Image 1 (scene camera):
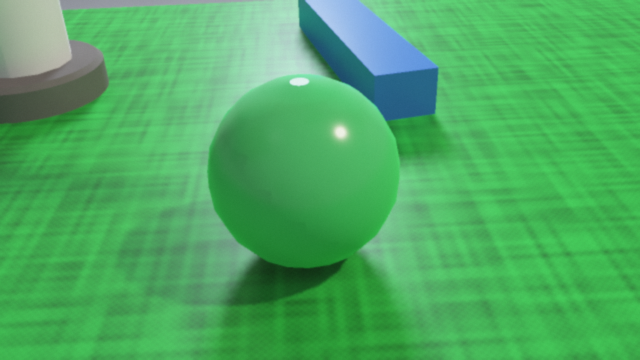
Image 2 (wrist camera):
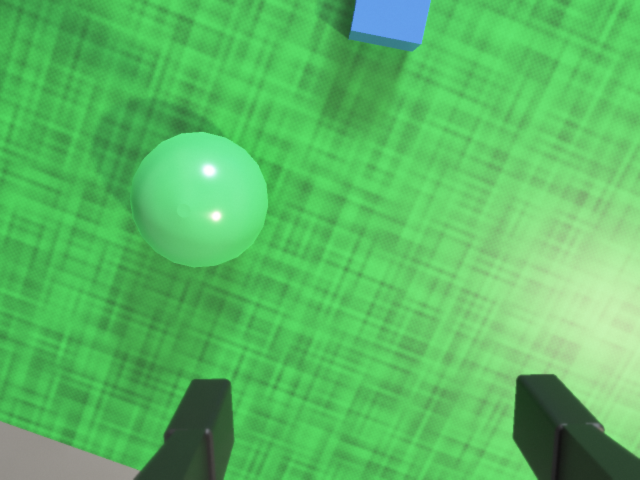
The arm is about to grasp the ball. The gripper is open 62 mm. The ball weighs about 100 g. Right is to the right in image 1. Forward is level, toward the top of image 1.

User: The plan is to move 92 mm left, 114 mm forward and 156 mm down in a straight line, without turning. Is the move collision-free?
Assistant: Yes
